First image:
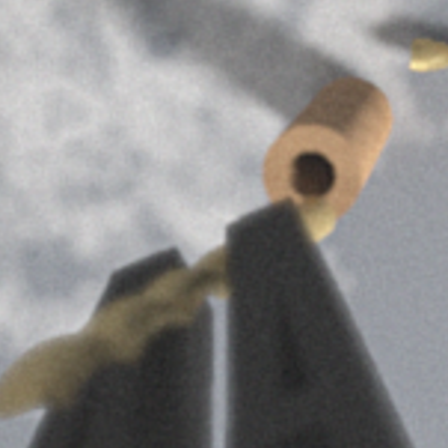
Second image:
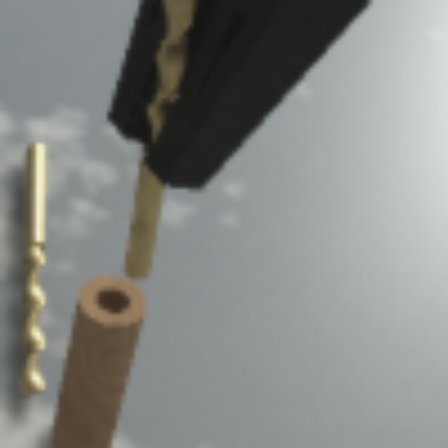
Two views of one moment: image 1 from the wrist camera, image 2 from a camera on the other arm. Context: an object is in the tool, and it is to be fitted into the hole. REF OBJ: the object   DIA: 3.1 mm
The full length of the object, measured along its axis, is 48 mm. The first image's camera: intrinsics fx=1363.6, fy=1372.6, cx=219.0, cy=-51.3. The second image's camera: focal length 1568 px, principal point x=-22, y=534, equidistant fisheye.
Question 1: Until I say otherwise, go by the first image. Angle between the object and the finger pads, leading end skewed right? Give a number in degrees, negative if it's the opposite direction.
9
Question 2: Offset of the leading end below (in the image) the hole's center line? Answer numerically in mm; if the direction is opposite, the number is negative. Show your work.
Leading end at x=316, y=216, hole at x=311, y=175
Gap along the axis ≈ 4.1 mm
Pushed straight in, it lands at x=324, y=203
Its miss has a component of 28.2 px down in the image
Scale that way ≈ 12.43 px/mm
Offset = 28.2 / 12.43 = 2.3 mm
Final answer: 2.3
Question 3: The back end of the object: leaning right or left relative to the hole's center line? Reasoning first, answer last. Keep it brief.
Leading end at x=316, y=216
30 mm back along its center line: x=170, y=304
If it were straight, that would be at x=236, y=350
The difference has a component of 67.2 px left
At about 17.43 px/mm, that's 67.2 / 17.43 = 3.9 mm
Its back end leans asin(3.9 / 30) = 7° that way, so its leading end points right
Final answer: Left
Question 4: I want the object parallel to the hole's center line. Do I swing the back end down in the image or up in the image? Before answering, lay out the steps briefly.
Leading end at x=316, y=216
30 mm back along its center line: x=170, y=304
If it were straight, that would be at x=236, y=350
The difference has a component of 38.7 px up in the image
At about 17.66 px/mm, that's 38.7 / 17.66 = 2.2 mm
Its back end leans asin(2.2 / 30) = 4° that way, so its leading end points down in the image
Final answer: Down
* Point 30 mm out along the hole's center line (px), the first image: x=233, y=286
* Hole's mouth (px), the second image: x=112, y=300
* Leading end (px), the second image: x=137, y=271
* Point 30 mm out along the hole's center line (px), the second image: x=156, y=104
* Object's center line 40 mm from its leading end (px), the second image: x=176, y=23
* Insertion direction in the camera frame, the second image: [-0.09, 0.57, 0.82]
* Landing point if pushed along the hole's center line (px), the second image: x=131, y=295
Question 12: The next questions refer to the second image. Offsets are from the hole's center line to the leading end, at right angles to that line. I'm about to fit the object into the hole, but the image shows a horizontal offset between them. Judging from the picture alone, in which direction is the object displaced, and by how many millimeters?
Right, 2.0 mm.
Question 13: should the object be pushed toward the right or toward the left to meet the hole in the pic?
toward the left
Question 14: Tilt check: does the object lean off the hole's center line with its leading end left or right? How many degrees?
Right, 3°
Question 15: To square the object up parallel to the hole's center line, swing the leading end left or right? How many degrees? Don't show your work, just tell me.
Left, 3°
